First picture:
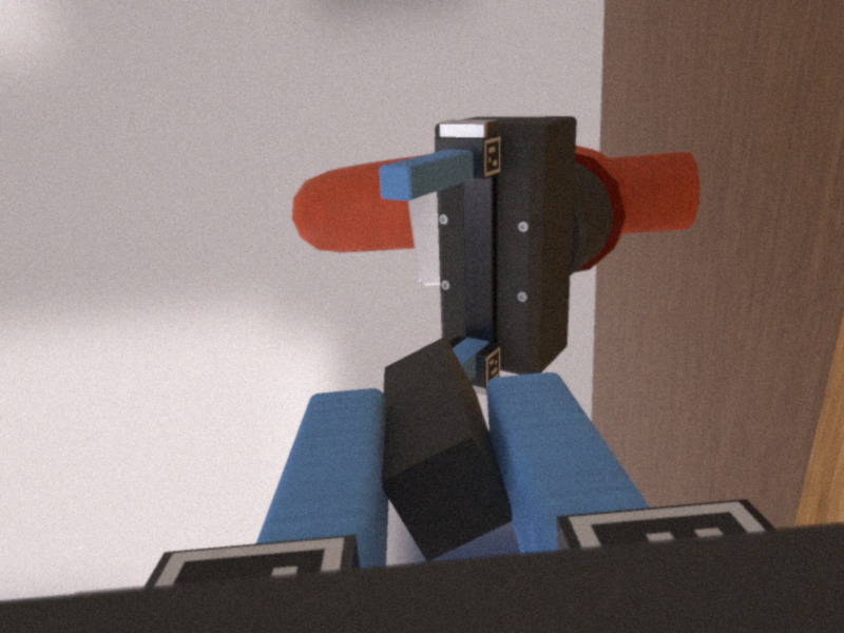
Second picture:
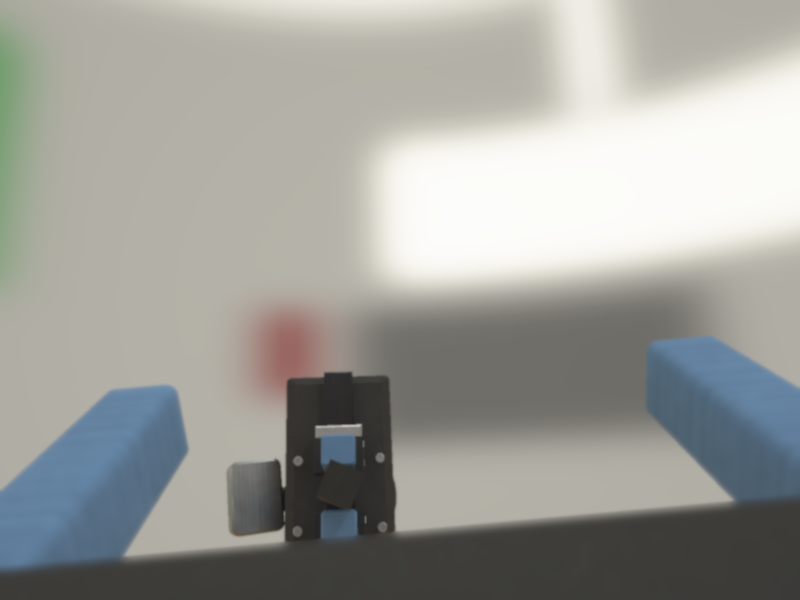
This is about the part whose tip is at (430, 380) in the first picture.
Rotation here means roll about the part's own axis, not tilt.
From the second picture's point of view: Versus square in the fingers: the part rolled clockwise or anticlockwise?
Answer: Clockwise

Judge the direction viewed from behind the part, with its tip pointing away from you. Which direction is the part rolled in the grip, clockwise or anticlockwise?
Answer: Anticlockwise

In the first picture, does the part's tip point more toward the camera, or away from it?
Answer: Away
